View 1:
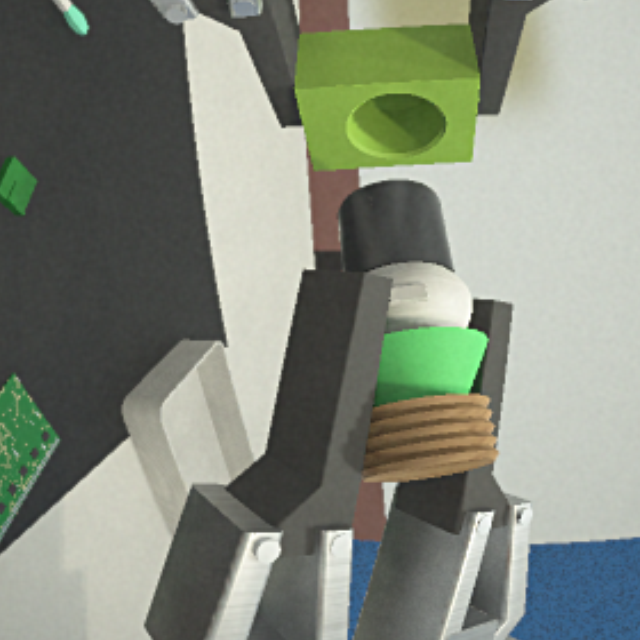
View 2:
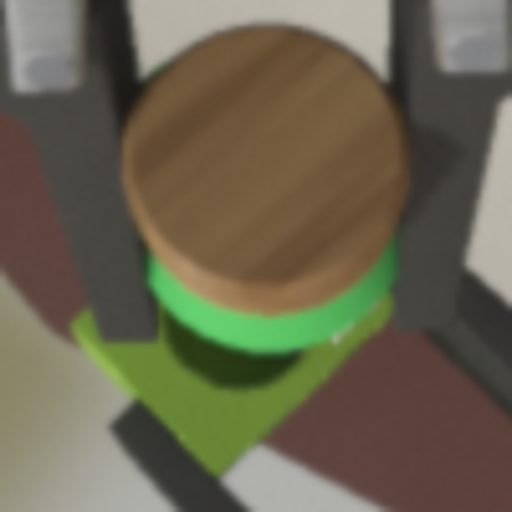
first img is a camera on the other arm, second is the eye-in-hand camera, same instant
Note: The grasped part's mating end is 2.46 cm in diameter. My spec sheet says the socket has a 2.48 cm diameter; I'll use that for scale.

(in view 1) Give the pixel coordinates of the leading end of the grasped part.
[388, 207]
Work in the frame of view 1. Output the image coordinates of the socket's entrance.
[396, 128]
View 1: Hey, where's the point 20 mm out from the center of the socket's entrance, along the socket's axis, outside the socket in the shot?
[399, 190]
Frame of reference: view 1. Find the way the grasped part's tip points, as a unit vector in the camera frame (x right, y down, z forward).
[-0.13, -0.83, 0.54]
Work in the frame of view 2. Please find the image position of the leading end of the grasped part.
[275, 269]
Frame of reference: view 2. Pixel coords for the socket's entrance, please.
[240, 308]
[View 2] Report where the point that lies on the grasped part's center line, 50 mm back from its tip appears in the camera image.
[268, 183]
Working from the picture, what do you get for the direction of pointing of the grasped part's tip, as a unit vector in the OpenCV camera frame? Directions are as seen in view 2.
[0.03, 0.05, 1.00]
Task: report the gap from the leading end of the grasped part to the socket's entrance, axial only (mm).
26.2 mm
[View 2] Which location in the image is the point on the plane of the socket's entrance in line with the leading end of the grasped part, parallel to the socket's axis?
[263, 305]
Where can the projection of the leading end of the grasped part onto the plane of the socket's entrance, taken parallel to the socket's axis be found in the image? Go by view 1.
[384, 123]
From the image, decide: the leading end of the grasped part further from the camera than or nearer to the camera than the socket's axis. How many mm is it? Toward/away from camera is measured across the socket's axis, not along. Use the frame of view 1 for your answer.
nearer, 2.1 mm
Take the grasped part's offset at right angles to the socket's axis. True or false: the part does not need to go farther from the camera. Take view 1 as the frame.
False
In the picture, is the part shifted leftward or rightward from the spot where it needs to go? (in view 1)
It's shifted leftward.
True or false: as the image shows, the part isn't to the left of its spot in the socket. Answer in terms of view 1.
False
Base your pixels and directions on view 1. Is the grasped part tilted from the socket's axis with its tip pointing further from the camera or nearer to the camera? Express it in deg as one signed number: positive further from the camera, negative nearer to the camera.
-2
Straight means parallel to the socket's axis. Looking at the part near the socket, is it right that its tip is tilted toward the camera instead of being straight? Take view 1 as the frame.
Yes
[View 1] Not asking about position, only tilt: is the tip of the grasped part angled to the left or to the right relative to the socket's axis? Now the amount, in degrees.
left, 5°
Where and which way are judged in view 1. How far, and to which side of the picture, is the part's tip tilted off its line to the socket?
5° to the left
